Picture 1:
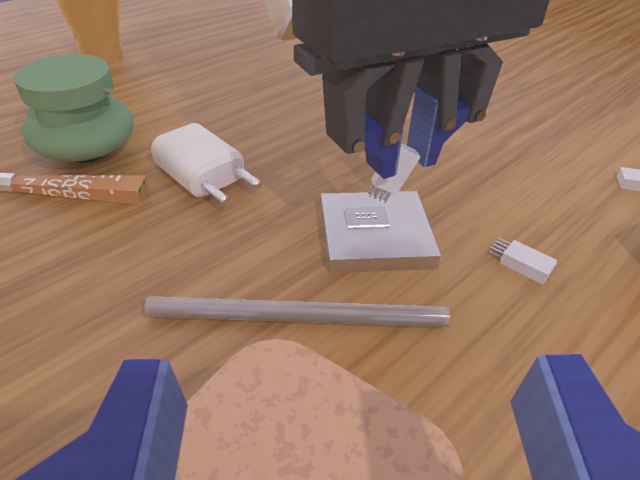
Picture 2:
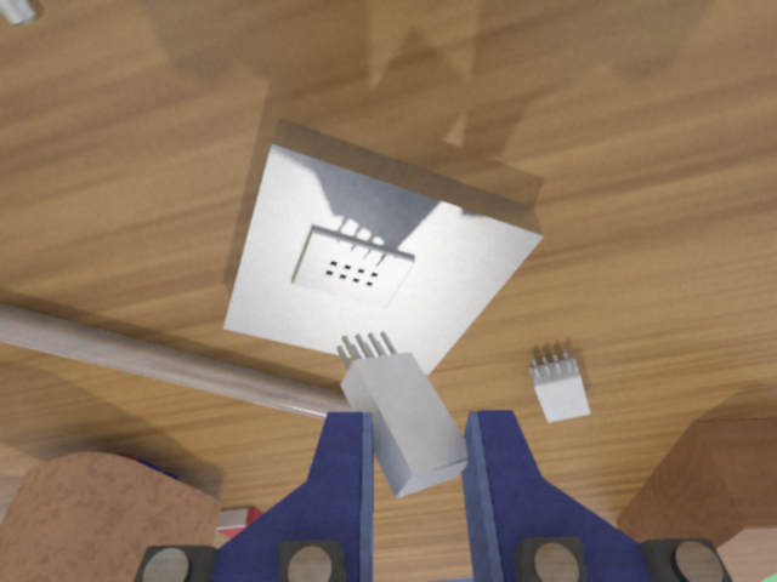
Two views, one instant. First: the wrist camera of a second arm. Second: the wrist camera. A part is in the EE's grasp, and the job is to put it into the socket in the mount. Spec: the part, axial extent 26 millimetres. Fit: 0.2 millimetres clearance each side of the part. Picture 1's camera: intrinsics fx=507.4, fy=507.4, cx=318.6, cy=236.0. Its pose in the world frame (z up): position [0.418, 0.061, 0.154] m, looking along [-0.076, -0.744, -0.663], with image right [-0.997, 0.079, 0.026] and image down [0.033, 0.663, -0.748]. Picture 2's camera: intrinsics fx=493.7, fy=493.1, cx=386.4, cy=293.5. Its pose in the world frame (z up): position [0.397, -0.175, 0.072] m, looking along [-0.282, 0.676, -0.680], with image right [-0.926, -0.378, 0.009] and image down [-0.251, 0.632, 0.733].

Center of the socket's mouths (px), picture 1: (366, 216)
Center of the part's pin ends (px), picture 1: (376, 198)
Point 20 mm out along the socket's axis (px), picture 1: (370, 179)
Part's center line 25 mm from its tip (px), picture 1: (406, 149)
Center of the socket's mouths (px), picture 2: (351, 274)
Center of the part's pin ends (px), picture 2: (360, 339)
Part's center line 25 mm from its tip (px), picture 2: (434, 473)
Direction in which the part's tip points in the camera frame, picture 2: [-0.44, -0.70, 0.57]
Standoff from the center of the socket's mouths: 12.1 mm
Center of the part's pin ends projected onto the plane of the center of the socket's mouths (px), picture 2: (362, 287)
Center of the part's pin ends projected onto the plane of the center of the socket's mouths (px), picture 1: (373, 219)

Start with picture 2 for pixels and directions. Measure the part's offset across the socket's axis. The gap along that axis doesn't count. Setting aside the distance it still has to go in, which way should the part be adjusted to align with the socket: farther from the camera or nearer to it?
Nearer

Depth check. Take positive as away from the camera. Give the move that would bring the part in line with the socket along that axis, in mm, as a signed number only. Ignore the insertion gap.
-3.4

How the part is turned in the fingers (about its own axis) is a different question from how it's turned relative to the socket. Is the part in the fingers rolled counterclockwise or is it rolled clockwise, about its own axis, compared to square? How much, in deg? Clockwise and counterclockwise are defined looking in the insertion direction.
Clockwise, 25°

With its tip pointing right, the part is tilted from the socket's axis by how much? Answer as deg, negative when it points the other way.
-26

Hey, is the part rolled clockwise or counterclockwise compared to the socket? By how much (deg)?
Clockwise, 2°
